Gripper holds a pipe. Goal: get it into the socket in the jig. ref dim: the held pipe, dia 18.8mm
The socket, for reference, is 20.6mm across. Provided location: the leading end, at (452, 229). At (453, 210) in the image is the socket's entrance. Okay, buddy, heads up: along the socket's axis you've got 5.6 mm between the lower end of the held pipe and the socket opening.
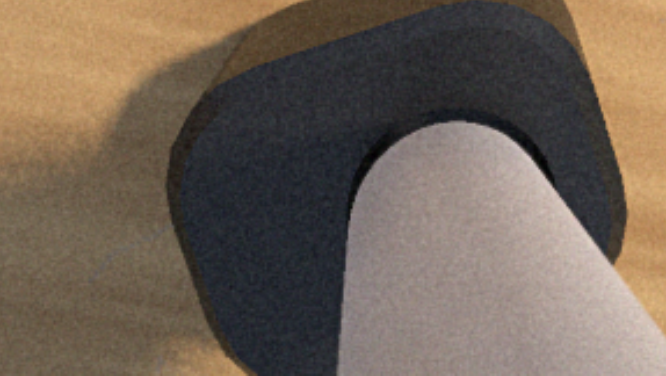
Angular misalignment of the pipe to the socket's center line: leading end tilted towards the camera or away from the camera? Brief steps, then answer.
If it were straight, the pipe would be seen about 30° from end-on
It's seen about 16° from end-on
Its tail end leans 30 - 16 = 14° towards the camera, so its leading end points away from the camera
=> Away

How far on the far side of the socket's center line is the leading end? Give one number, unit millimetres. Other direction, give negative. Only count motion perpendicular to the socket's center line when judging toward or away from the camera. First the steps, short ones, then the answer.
Leading end at (452, 229), socket at (453, 210)
Gap along the axis ≈ 5.6 mm
Pushed straight in, it lands at (453, 198)
Its miss has a component of 12.6 px towards the camera
Scale that way ≈ 9.96 px/mm
Offset = 12.6 / 9.96 = 1.3 mm
=> -1.3
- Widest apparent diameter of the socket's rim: 213 px
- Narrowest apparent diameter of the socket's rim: 201 px
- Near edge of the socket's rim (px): (457, 107)
